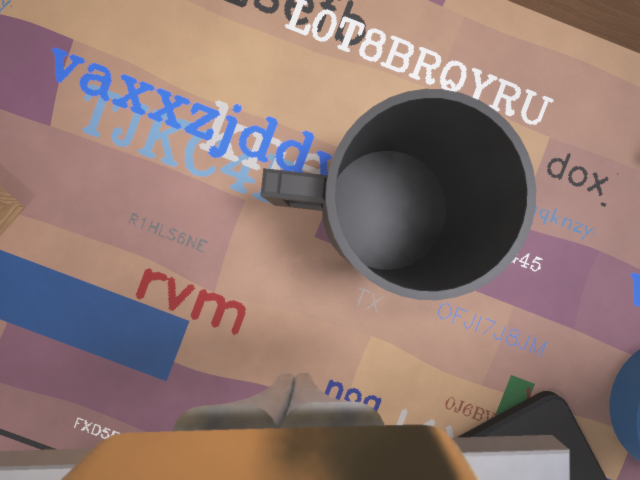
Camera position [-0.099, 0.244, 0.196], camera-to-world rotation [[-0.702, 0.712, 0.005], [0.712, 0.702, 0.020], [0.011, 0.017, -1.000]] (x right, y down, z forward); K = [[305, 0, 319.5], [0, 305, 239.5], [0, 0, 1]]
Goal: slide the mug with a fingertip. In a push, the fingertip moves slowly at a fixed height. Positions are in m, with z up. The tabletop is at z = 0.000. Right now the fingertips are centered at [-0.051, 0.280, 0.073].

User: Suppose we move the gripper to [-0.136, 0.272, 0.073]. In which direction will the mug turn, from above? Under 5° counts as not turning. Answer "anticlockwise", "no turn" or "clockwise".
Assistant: anticlockwise
